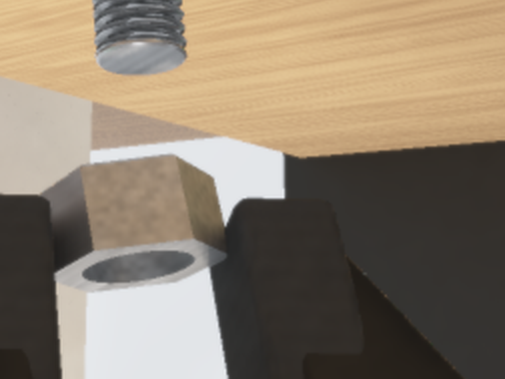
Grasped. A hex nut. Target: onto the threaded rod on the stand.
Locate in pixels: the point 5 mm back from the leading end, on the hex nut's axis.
[134, 244]
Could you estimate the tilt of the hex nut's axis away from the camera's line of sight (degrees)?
72°
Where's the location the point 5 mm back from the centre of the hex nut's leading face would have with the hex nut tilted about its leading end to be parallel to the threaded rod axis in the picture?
[126, 246]
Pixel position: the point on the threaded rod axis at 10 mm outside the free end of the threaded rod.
[150, 176]
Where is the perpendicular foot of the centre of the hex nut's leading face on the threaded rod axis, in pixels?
[150, 181]
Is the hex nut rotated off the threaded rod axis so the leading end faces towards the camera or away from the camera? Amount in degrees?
away, 3°
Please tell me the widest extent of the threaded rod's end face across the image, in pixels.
91 px
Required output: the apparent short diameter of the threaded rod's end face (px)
32 px
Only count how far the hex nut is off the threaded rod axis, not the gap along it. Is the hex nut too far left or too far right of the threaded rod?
left
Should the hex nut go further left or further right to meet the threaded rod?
right
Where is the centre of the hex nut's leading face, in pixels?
[122, 184]
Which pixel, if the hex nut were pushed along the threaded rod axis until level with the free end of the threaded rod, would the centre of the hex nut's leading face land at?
[115, 64]
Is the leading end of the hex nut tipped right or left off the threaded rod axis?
left
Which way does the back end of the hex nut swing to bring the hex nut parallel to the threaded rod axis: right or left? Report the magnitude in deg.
left, 7°
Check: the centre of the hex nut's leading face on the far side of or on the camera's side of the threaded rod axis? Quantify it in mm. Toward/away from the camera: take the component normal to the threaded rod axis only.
far side, 1 mm
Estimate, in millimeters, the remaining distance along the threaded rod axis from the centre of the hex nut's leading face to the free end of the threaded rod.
10 mm
